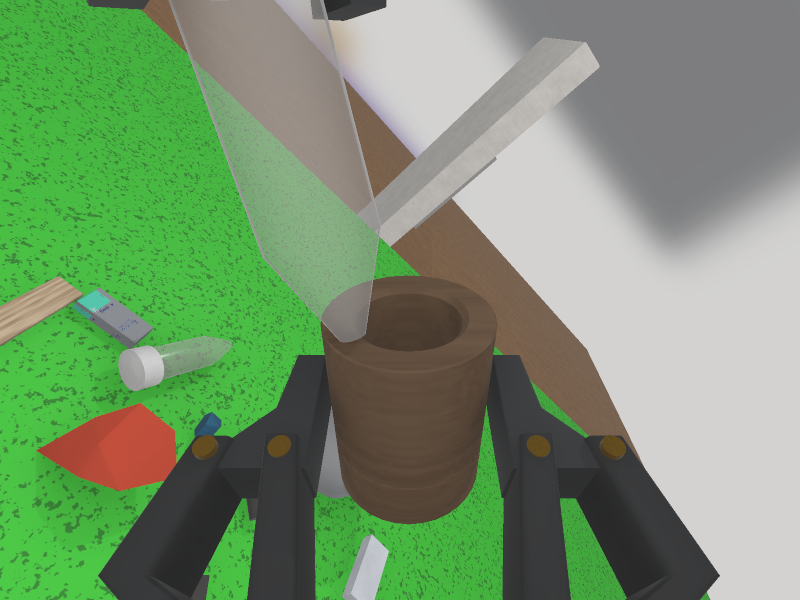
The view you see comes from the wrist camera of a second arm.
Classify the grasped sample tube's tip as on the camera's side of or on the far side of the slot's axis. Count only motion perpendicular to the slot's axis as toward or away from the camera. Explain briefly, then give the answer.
Leading end at (352, 336), slot at (408, 314)
Gap along the axis ≈ 1.0 mm
Pushed straight in, it lands at (352, 339)
Its miss has a component of 22.8 px towards the camera
Scale that way ≈ 2.46 px/mm
Offset = 22.8 / 2.46 = 9.3 mm
=> Camera's side
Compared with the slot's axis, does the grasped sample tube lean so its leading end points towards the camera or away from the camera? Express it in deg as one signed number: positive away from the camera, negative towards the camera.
-13
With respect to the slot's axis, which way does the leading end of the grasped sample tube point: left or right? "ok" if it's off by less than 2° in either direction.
Right
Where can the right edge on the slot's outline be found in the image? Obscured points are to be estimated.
(462, 312)
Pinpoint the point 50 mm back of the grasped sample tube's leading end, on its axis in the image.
(273, 81)
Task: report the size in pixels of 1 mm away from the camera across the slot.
2.3
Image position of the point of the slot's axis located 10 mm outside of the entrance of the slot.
(408, 277)
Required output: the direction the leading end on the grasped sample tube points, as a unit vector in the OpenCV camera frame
[0.23, 0.91, 0.33]
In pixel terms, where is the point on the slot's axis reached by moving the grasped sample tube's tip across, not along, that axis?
(408, 310)
